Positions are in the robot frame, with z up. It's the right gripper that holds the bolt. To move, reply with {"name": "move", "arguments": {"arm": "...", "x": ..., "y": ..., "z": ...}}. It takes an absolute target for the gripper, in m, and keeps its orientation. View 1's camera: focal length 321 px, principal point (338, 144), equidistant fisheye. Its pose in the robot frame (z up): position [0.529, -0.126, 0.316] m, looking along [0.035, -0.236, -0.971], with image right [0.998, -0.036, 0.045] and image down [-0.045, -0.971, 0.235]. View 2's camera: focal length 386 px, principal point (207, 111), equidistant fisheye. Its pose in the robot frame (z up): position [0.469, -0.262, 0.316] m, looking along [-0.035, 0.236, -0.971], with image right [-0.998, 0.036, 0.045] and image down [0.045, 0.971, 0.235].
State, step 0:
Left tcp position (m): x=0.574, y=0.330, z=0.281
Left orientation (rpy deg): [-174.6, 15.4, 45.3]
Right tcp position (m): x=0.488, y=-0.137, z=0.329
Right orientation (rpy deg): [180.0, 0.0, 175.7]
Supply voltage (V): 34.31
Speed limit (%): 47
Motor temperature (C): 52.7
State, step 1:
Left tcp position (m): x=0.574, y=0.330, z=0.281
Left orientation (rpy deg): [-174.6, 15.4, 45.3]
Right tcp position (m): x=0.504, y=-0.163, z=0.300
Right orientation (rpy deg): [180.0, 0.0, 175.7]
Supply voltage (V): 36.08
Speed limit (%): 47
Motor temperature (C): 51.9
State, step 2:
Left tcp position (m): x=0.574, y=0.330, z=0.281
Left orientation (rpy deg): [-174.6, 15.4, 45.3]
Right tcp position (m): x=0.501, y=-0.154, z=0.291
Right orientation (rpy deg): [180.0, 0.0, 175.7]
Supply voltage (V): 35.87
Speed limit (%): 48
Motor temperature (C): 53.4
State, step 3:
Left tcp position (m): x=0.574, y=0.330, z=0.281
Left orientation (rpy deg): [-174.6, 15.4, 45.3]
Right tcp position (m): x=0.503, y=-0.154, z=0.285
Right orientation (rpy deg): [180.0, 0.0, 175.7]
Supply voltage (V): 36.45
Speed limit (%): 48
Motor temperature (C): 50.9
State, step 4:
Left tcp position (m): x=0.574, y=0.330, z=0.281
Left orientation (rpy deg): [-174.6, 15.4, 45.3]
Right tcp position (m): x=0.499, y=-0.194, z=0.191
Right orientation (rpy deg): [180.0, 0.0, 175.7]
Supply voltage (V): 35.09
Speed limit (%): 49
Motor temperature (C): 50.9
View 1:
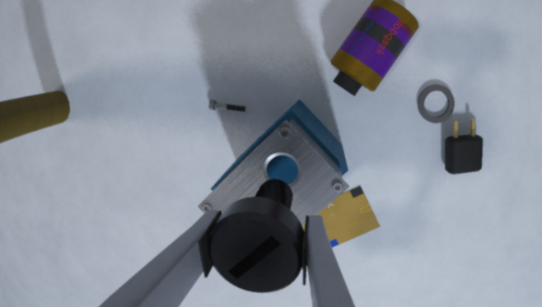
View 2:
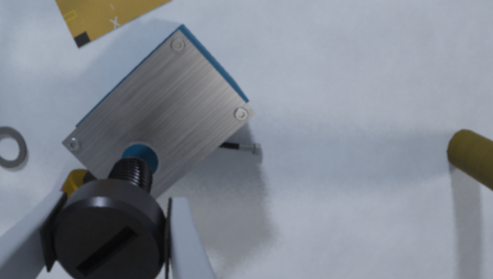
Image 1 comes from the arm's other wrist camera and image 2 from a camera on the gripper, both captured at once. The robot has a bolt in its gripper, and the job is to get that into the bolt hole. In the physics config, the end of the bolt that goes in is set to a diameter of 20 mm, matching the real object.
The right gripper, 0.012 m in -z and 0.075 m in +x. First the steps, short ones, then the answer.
Now at x=0.499, y=-0.194, z=0.191
Move by x=0.075, y=0.000, z=-0.012
x: 0.499 + 0.075 = 0.574
y: -0.194 + 0.000 = -0.194
z: 0.191 - 0.012 = 0.179
Answer: {"name": "move", "arguments": {"arm": "right", "x": 0.574, "y": -0.194, "z": 0.179}}
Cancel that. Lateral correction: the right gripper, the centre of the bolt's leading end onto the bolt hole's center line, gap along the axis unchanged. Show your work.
Now at x=0.499, y=-0.194, z=0.191
Move by x=0.001, y=0.005, z=0.000
x: 0.499 + 0.001 = 0.500
y: -0.194 + 0.005 = -0.189
z: 0.191 + 0.000 = 0.191
Answer: {"name": "move", "arguments": {"arm": "right", "x": 0.500, "y": -0.189, "z": 0.191}}
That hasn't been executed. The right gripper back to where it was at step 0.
{"name": "move", "arguments": {"arm": "right", "x": 0.488, "y": -0.137, "z": 0.329}}
